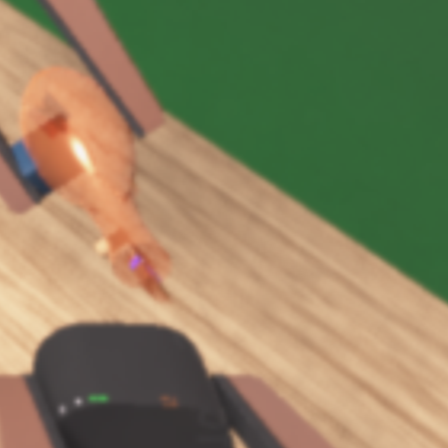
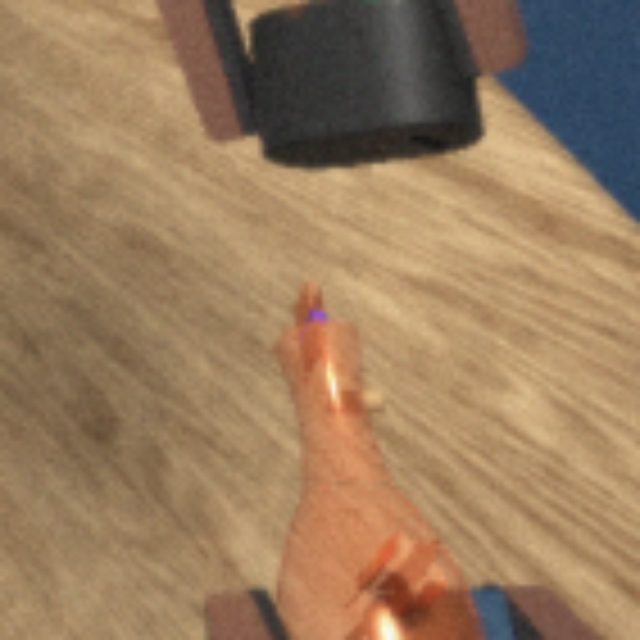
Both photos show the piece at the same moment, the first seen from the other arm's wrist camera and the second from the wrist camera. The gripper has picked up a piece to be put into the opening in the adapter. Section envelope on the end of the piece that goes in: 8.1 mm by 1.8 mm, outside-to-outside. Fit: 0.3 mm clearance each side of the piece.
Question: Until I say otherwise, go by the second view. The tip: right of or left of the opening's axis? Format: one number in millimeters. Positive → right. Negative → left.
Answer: -15.5
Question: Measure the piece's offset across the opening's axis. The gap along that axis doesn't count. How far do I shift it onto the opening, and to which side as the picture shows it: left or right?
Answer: 15.5 mm to the right
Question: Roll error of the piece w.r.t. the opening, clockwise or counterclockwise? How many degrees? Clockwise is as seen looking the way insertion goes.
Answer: Clockwise, 38°
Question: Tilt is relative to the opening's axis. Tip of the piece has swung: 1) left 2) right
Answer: 1
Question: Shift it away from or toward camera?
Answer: Toward
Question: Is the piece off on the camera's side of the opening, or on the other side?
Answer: the other side
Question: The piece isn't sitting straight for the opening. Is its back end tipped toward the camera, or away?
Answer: Toward
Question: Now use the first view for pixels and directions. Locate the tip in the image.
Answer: x=155, y=292
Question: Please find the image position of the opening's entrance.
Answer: x=68, y=369
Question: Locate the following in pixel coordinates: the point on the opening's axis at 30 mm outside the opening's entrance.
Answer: x=42, y=243
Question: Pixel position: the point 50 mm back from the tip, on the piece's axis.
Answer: x=53, y=90
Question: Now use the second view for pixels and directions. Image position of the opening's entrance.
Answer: x=431, y=142
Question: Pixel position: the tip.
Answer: x=306, y=294
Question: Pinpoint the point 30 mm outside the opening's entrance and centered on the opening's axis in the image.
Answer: x=474, y=431
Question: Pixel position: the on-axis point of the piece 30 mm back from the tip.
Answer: x=367, y=583
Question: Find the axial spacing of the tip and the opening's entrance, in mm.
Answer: 15.2 mm
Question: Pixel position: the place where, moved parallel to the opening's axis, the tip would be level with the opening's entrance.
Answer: x=291, y=159
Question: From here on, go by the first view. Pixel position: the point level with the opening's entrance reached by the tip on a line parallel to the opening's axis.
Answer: x=179, y=362
